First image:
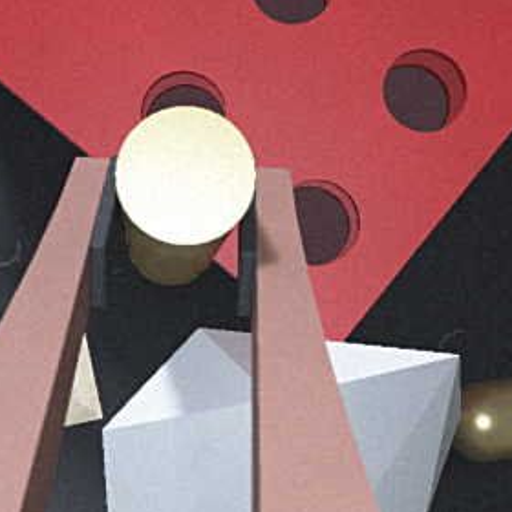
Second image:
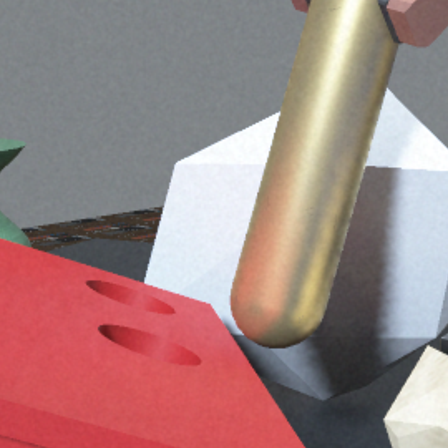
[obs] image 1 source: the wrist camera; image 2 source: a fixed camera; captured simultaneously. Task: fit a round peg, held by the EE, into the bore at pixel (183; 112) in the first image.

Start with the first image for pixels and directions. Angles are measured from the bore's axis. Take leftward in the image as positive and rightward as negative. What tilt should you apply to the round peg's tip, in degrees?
-3°
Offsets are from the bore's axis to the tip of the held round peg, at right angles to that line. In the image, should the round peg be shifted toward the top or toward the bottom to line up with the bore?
Toward the top
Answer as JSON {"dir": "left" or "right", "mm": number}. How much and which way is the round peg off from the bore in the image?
{"dir": "left", "mm": 2.6}
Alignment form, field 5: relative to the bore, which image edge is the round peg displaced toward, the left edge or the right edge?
Left edge
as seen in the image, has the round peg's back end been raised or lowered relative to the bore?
it's been raised.
